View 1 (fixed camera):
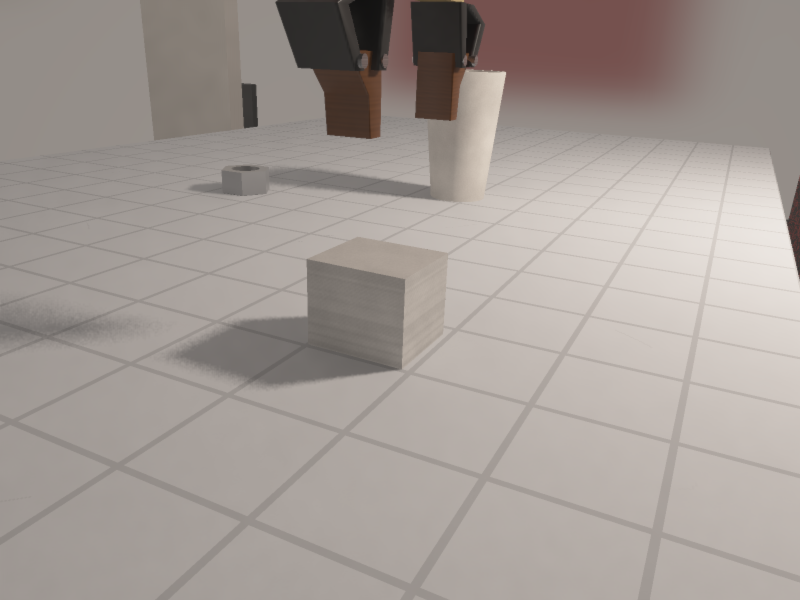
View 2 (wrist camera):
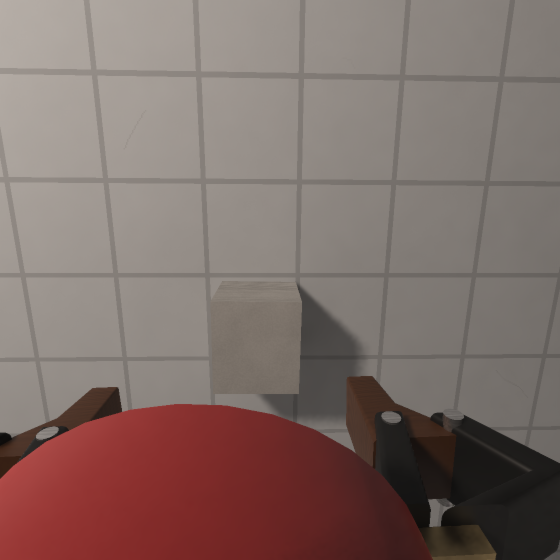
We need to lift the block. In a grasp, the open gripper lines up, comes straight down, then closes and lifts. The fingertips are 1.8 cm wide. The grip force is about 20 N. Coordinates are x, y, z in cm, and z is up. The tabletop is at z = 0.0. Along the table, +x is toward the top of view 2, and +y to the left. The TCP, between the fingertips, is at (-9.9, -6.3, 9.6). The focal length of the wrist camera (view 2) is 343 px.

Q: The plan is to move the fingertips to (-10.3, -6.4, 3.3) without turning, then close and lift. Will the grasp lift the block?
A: Yes.
